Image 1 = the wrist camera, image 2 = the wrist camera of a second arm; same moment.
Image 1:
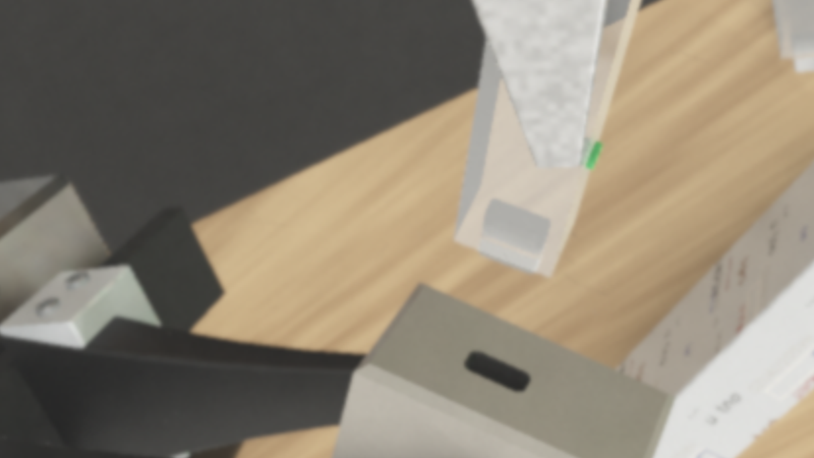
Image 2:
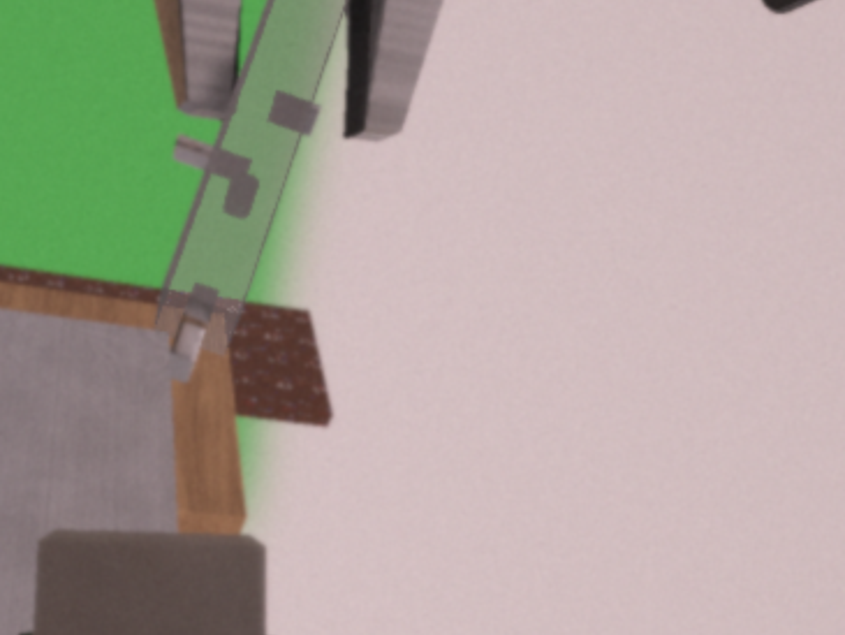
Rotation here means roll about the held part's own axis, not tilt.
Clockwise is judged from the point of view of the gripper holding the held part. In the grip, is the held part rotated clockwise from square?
yes
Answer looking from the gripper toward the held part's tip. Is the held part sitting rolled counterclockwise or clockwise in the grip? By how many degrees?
14 degrees clockwise
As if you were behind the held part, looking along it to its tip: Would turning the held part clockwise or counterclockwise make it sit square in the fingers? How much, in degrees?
14 degrees counterclockwise
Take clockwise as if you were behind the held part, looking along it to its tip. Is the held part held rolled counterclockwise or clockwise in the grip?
clockwise
